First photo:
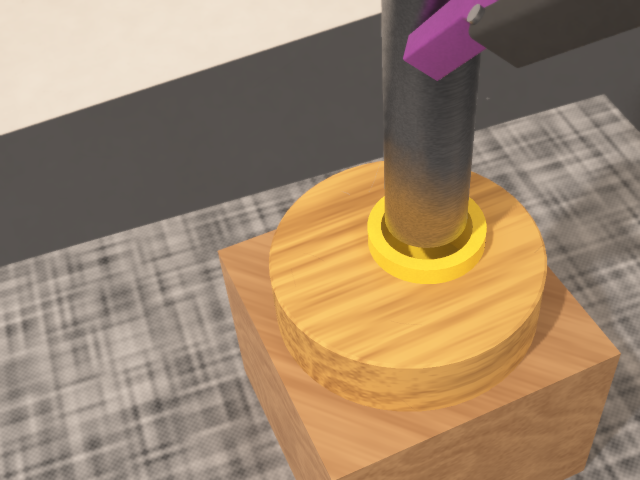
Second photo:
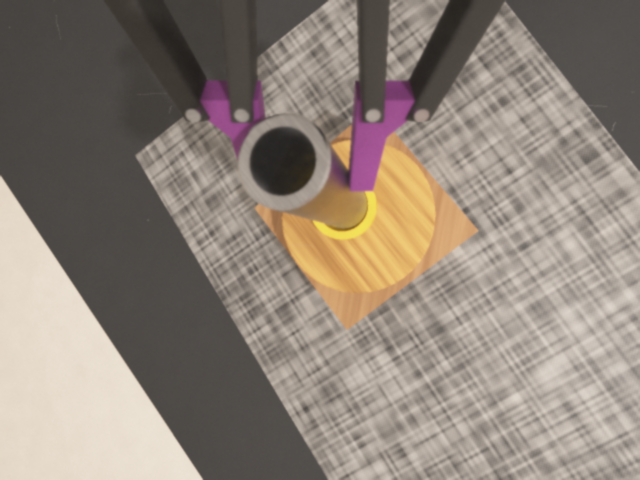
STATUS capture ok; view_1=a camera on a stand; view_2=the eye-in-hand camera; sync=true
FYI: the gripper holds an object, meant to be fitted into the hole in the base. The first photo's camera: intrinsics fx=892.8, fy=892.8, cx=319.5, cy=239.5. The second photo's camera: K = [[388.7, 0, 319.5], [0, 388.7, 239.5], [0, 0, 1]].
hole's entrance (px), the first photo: [426, 225]
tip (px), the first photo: [425, 217]
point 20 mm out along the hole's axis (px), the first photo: [427, 185]
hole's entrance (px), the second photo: [342, 205]
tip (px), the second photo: [343, 204]
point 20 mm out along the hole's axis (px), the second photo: [337, 202]
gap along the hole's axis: 6 mm
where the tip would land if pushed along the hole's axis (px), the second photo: [345, 205]
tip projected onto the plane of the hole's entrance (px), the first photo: [425, 228]
